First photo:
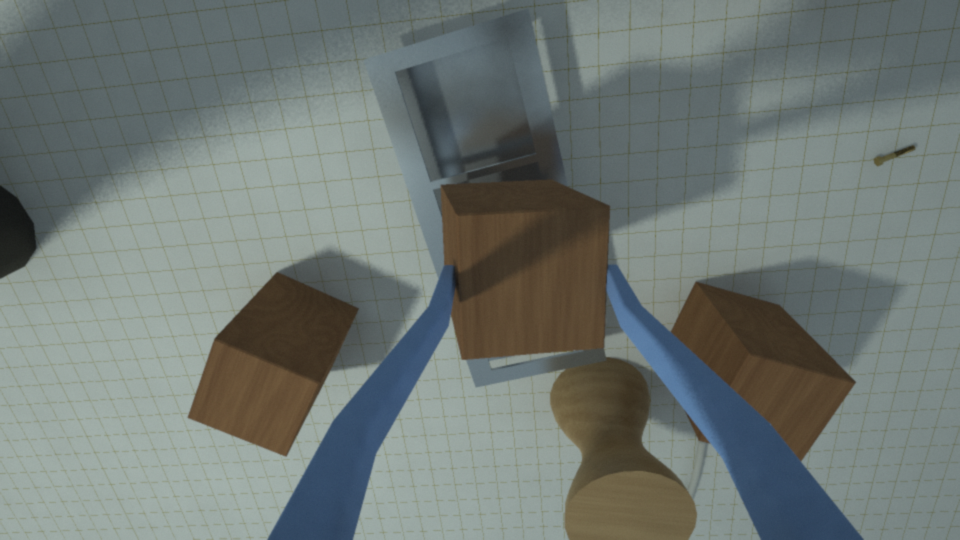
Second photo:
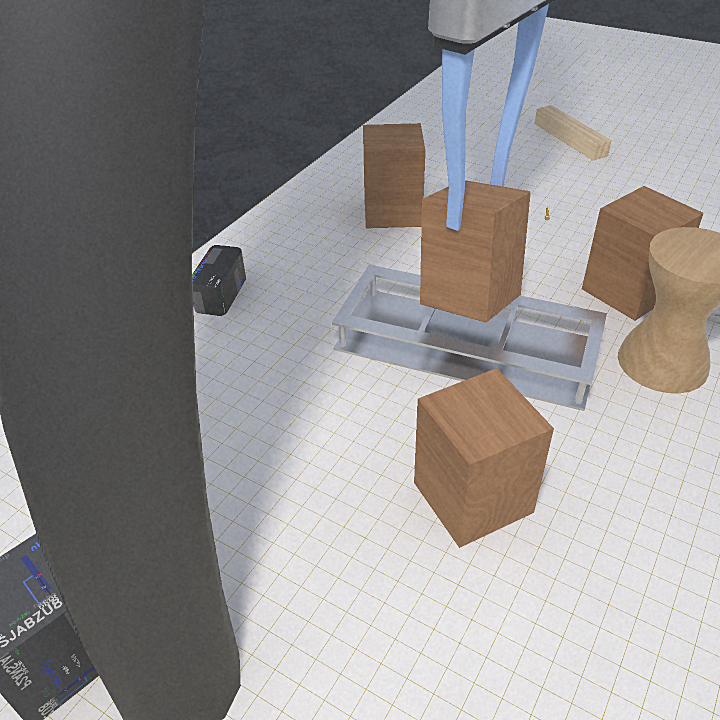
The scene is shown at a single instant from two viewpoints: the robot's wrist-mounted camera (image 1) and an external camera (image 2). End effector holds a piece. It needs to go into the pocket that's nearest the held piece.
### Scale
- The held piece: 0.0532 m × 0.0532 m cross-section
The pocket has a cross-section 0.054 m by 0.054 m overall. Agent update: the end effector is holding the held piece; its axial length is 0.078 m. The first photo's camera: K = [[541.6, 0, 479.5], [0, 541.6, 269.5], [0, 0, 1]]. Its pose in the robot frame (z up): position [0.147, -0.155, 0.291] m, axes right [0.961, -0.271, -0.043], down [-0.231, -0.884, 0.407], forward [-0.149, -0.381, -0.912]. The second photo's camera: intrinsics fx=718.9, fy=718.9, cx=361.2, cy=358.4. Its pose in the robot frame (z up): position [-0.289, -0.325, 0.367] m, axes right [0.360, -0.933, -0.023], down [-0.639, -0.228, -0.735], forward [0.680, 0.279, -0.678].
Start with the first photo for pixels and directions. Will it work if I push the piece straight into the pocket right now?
Not yet. Tilt the piece's back end 10° left and 8° away from the camera, pivoting on its leading end. Roll it 15° counterclockwise, as seen from its back end. Then guide it straight in.

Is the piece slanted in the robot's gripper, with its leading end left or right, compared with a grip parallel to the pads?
left
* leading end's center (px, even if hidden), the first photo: (497,236)
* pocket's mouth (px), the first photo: (498,225)
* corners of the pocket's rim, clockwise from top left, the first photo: (432,189), (537,161), (561,260), (463,283)
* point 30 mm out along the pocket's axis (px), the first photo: (497,247)
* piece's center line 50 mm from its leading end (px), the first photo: (518,264)
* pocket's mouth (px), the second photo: (469,317)
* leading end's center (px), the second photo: (470,300)
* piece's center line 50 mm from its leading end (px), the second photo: (474,234)
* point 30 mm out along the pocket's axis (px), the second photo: (472,284)
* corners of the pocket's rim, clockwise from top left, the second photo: (444,289), (513,303), (496,348), (423,331)
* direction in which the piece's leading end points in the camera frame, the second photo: [0.02, 0.87, 0.50]
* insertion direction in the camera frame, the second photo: [0.02, 0.73, 0.68]
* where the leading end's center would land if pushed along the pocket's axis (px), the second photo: (469,317)
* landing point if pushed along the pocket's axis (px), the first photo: (498,225)

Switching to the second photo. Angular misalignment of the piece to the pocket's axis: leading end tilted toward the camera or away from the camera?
toward

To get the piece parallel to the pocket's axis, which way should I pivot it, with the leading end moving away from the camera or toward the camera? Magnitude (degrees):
away, 13°
